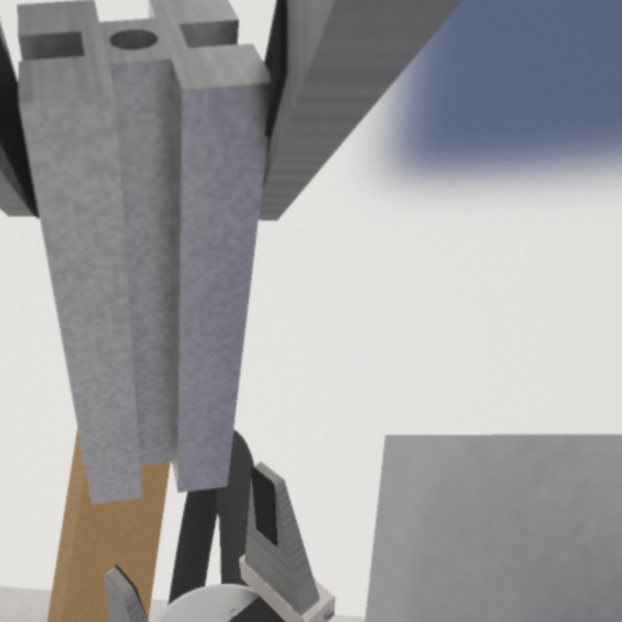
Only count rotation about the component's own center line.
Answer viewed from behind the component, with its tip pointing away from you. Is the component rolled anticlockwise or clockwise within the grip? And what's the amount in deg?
10 degrees anticlockwise

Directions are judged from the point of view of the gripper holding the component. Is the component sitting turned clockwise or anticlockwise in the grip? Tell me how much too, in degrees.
10 degrees anticlockwise

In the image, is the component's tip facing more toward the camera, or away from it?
Away
